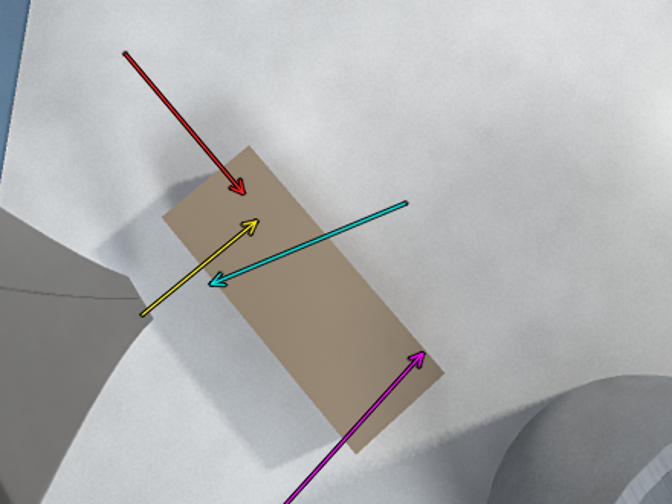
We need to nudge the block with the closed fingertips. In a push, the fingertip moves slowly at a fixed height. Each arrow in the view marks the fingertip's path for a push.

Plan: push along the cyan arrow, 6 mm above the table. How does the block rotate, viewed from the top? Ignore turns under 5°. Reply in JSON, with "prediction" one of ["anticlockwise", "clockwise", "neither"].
{"prediction": "anticlockwise"}
